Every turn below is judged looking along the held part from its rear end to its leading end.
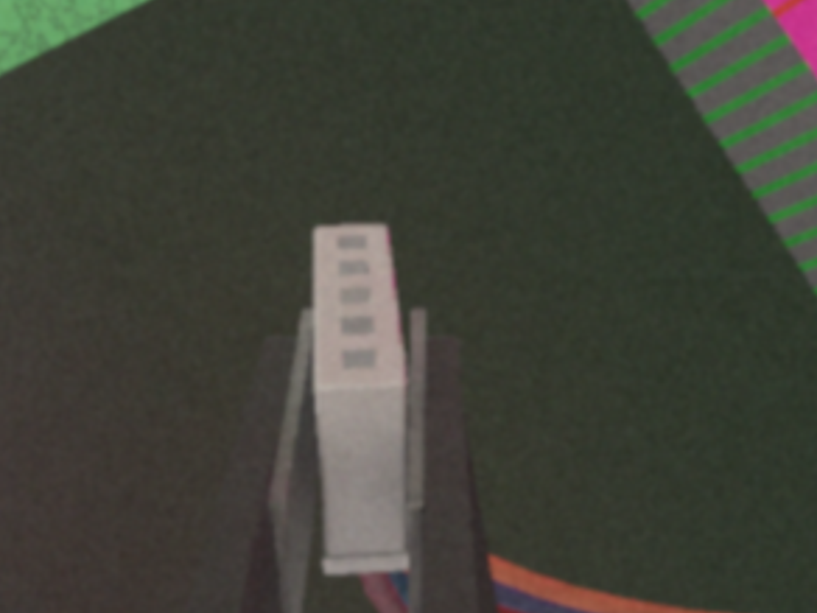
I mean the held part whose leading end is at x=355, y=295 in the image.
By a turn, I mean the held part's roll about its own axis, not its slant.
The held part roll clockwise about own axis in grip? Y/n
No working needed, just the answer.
yes
